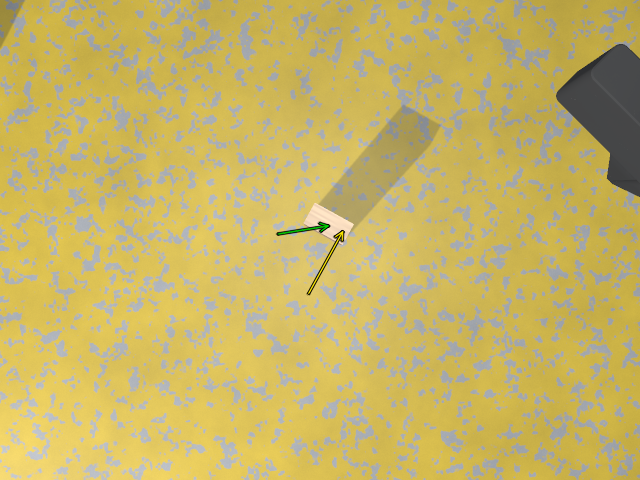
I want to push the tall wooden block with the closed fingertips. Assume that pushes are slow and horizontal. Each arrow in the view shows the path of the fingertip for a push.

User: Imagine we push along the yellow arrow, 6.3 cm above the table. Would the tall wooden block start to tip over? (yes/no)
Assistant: yes

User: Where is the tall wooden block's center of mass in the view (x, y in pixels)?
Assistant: (328, 225)
